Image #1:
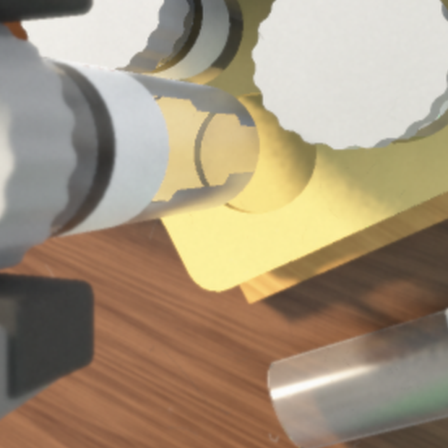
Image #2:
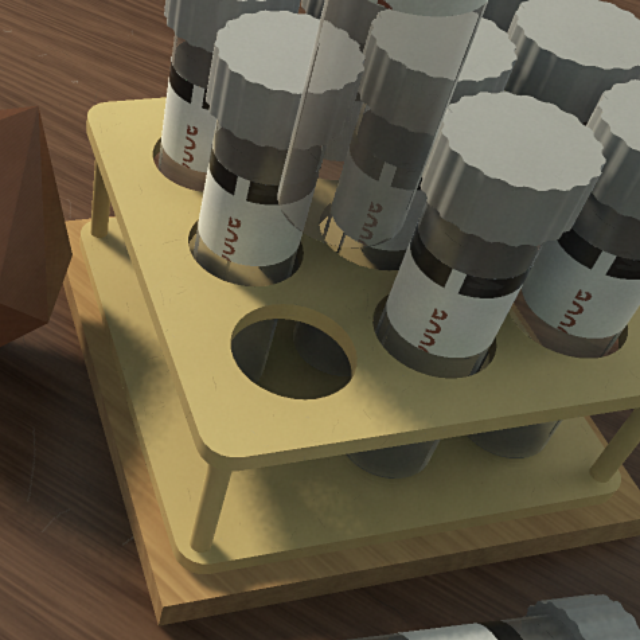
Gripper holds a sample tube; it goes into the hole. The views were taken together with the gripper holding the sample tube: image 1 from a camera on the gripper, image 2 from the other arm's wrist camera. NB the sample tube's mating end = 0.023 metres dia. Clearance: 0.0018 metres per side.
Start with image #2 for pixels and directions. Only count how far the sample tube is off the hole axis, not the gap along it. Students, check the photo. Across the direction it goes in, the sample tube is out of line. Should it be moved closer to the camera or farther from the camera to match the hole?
Closer

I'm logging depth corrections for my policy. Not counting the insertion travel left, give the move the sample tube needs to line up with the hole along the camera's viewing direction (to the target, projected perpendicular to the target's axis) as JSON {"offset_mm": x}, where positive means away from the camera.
{"offset_mm": -1.4}
